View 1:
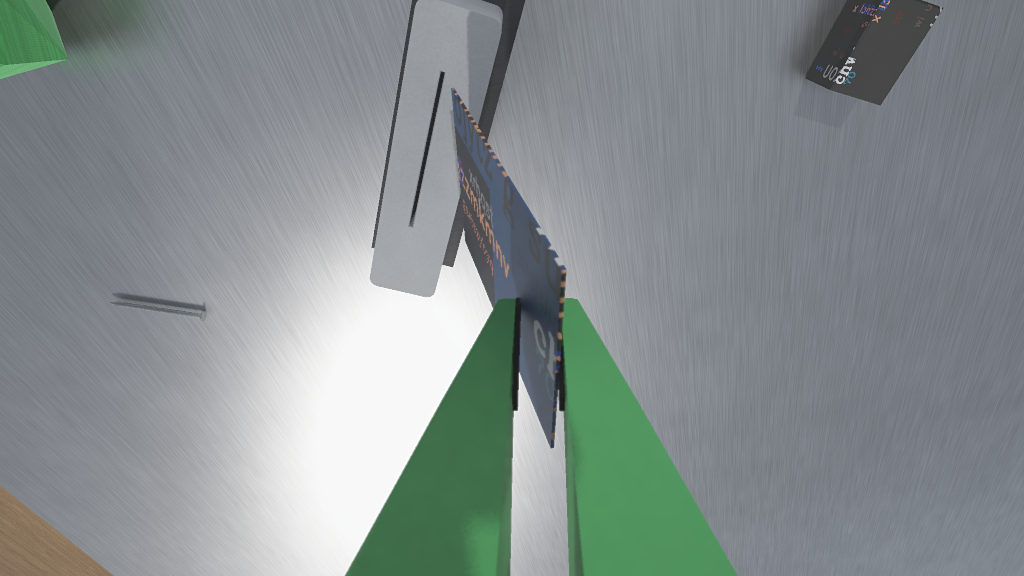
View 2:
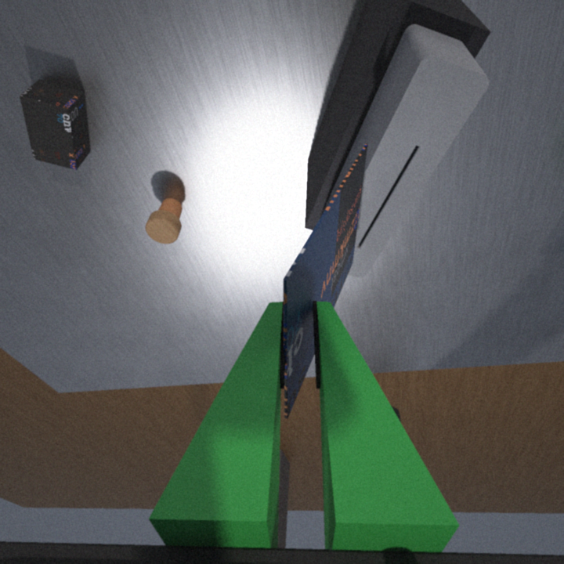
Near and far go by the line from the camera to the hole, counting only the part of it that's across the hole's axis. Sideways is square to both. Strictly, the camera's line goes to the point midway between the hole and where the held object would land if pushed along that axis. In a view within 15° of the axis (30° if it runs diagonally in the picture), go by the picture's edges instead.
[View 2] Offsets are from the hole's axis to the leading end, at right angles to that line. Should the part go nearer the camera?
No

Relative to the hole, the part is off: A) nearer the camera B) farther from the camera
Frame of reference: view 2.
A

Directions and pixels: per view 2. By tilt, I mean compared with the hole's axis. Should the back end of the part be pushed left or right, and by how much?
Right, 15°

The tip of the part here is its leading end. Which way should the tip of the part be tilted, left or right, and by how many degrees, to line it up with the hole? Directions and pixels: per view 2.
Left, 15 degrees

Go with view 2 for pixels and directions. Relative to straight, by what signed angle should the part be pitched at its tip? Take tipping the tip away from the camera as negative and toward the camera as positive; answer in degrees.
+12°

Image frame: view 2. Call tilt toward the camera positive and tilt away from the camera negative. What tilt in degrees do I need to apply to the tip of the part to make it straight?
+12°

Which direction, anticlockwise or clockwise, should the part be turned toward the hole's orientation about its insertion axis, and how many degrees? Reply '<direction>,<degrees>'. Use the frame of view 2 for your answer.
clockwise,18

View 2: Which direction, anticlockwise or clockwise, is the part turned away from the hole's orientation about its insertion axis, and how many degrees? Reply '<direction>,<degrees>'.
anticlockwise,18

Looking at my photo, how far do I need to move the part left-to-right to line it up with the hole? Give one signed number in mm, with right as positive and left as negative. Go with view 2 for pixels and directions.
+10.9 mm

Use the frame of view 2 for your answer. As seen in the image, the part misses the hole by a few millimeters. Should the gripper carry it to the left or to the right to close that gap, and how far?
To the right, 10.9 mm

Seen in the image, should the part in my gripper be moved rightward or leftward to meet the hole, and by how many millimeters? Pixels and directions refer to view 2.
Rightward, 10.9 mm
